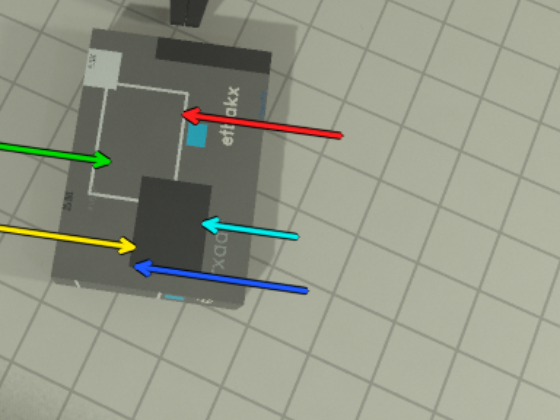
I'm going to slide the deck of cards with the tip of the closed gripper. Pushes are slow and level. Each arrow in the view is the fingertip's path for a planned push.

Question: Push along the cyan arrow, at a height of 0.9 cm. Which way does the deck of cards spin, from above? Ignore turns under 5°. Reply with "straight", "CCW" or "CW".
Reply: CW
